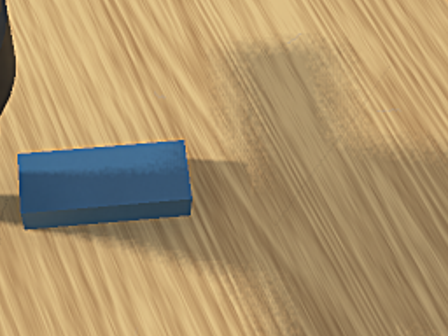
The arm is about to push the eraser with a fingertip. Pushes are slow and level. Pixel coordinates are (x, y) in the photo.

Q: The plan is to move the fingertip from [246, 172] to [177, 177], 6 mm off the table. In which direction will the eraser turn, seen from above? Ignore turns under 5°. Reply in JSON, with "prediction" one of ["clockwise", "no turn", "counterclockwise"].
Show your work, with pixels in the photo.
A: In the photo, it goes mostly left.
The center of mass is at [104, 184].
The push's line passes through the center of mass.
Pushing left, through the center of mass, slides it with almost no turn.
Answer: {"prediction": "no turn"}
